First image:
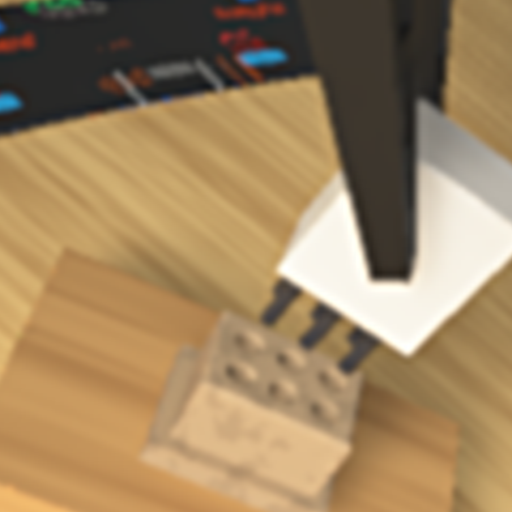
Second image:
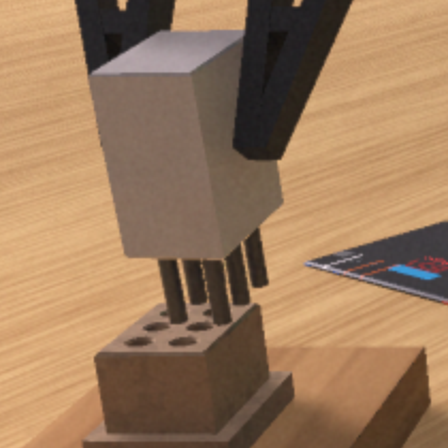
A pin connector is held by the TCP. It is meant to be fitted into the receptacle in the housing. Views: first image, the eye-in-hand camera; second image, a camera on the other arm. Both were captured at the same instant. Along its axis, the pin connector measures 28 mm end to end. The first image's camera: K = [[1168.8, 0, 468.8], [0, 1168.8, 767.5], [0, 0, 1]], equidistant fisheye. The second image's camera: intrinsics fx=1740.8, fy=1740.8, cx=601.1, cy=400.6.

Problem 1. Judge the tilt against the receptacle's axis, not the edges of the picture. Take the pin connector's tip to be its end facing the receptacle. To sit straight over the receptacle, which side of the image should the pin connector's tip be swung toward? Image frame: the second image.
Left
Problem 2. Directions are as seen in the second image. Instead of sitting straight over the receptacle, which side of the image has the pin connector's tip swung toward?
Right
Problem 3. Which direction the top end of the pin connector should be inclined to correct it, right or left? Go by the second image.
It should be inclined to the right.
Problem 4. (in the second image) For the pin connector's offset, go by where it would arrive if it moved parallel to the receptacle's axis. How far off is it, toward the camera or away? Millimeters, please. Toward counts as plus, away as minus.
+2.6 mm
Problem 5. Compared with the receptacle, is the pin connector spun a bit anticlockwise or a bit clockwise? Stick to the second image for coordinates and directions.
clockwise
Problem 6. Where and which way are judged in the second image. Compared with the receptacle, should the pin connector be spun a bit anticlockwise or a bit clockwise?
anticlockwise
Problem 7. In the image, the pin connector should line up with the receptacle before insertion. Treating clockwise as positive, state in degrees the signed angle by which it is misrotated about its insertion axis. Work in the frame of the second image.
+4.4°
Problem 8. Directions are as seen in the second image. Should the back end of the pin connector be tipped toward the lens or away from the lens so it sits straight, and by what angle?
Away from the lens, 5.3°
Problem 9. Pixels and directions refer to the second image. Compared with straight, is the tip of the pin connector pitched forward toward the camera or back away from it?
The tip is pitched back away from the camera.
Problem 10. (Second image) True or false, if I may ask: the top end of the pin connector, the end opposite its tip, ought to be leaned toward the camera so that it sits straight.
False
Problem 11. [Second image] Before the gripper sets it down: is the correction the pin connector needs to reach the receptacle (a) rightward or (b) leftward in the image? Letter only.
b
